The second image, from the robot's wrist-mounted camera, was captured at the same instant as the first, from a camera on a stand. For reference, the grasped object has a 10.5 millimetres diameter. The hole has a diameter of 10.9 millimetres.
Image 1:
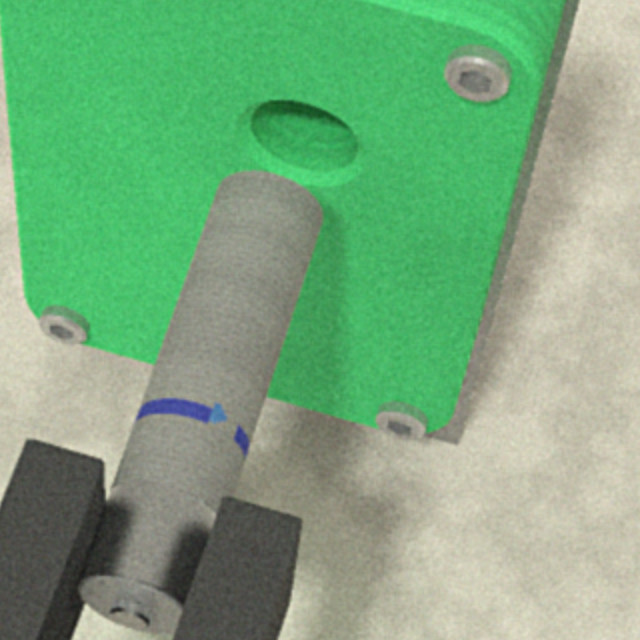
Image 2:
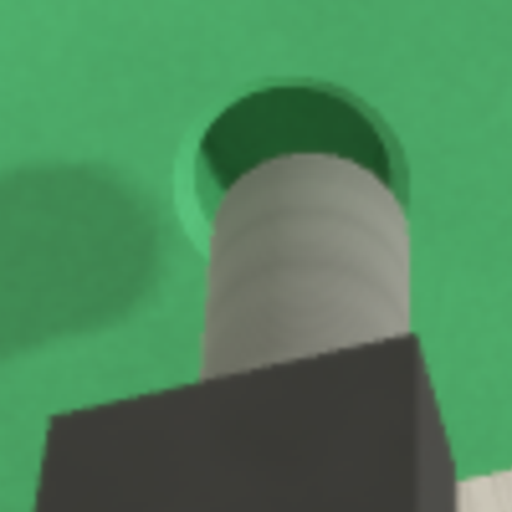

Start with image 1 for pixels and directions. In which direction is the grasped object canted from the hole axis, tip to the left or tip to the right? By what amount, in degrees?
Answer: 1° left
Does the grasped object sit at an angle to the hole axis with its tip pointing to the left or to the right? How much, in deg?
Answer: 1° left
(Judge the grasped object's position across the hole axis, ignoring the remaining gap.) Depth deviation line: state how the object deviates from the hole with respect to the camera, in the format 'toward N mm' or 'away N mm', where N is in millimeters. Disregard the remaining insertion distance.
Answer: toward 1.3 mm
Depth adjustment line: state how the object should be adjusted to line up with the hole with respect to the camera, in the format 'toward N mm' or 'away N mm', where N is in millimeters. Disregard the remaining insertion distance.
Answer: away 1.3 mm
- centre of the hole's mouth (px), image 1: [300, 144]
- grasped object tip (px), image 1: [271, 202]
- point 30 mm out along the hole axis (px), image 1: [209, 399]
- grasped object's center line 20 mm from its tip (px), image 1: [212, 376]
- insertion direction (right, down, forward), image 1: [0.30, -0.84, 0.46]
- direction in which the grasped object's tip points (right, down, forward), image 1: [0.28, -0.84, 0.47]
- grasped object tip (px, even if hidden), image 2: [310, 240]
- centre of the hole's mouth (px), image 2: [291, 187]
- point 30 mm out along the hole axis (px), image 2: [275, 458]
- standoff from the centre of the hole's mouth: 8.4 mm
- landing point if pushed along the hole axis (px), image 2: [313, 171]
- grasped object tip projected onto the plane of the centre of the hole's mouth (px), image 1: [295, 134]
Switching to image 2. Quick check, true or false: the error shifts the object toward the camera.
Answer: True
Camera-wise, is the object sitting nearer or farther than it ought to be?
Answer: nearer
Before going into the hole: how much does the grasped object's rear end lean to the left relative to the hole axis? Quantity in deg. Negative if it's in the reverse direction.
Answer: -1
